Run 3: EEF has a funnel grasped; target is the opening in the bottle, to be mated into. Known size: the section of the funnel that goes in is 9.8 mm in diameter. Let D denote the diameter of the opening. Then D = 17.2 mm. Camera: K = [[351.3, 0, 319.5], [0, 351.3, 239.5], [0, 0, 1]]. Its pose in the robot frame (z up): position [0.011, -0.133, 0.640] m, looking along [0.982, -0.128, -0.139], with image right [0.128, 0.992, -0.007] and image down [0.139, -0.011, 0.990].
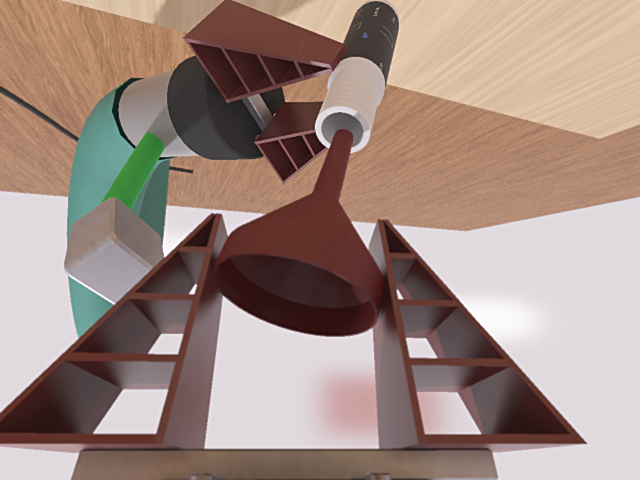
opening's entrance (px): (342, 131)
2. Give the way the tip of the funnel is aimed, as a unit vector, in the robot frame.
[0.47, 0.17, -0.87]
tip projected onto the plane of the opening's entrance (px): (344, 133)
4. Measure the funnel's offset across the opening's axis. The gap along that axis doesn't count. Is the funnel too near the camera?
No
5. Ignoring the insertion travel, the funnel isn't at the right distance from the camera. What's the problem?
It's too far from the camera.
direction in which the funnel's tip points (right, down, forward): [0.23, -0.80, 0.56]
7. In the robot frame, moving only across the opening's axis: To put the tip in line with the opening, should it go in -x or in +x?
-x
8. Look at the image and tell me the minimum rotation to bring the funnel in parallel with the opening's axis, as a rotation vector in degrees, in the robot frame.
[0, 0, 0]
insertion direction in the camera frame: [0.23, -0.80, 0.56]
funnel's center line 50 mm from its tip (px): (313, 237)
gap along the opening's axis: 2.2 mm
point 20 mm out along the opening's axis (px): (331, 165)
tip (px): (343, 137)
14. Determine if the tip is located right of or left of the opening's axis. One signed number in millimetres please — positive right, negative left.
1.4
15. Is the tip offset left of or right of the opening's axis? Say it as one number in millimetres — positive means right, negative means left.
1.4
